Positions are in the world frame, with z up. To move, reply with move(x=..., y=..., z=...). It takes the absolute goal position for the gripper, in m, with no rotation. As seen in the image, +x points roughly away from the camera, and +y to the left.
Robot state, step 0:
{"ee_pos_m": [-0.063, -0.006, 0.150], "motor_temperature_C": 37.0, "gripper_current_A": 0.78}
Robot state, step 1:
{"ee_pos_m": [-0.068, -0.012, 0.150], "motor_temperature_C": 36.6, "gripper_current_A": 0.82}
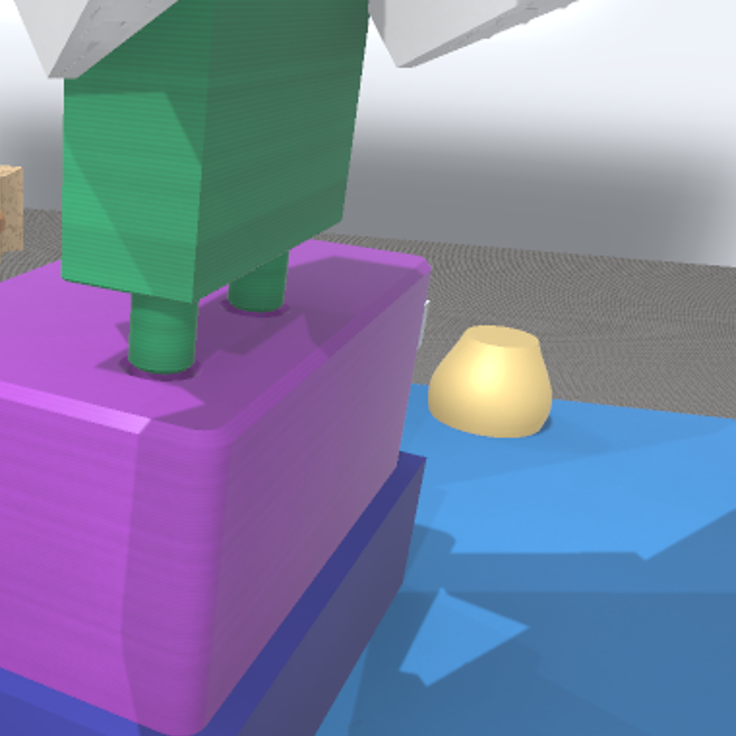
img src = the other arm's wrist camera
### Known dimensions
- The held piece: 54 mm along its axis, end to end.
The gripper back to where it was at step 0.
move(x=-0.063, y=-0.006, z=0.150)
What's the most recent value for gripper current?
0.82 A
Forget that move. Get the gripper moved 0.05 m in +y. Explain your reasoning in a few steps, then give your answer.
Now at [-0.068, -0.012, 0.150]
Move by [0.000, 0.050, 0.000]
x: -0.068 + 0.000 = -0.068
y: -0.012 + 0.050 = 0.038
z: 0.150 + 0.000 = 0.150
Final answer: move(x=-0.068, y=0.038, z=0.150)
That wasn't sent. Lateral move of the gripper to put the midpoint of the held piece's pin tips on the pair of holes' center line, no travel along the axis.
move(x=-0.068, y=-0.012, z=0.150)
